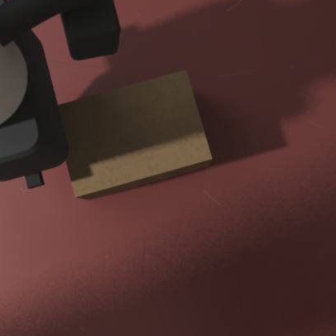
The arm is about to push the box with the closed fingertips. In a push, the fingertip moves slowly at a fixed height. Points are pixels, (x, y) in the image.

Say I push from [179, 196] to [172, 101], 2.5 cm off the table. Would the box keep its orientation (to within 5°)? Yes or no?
No
